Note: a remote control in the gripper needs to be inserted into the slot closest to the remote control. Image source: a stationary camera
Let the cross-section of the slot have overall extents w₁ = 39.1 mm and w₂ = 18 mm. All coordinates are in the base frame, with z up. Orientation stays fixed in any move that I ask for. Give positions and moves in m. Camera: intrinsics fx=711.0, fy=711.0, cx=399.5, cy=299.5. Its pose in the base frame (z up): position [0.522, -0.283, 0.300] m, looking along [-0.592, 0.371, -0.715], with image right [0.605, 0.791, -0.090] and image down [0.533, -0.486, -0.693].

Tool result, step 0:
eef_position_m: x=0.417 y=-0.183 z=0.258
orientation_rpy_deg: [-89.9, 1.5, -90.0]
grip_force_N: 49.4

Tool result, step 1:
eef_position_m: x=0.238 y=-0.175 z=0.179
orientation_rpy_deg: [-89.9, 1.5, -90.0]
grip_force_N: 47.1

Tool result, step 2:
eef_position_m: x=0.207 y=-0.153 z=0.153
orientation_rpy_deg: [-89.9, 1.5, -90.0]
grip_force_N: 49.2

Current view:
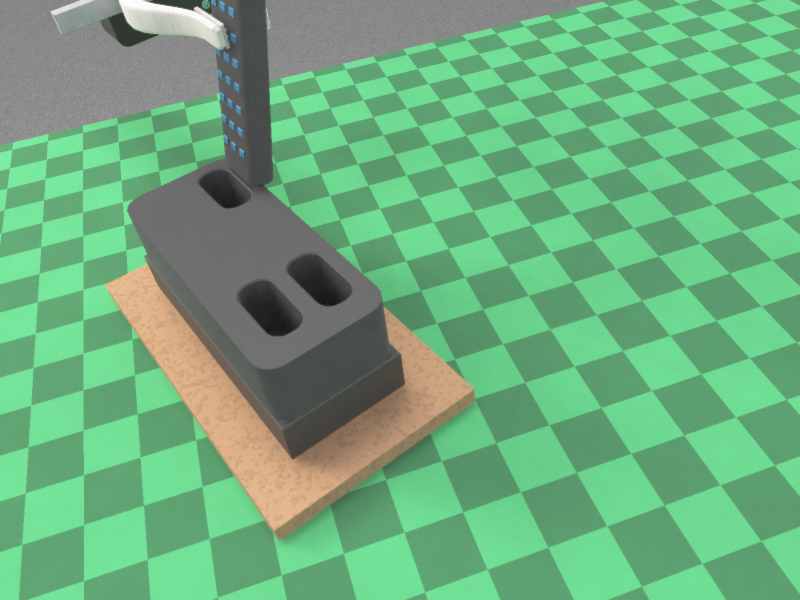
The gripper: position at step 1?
x=0.238 y=-0.175 z=0.179
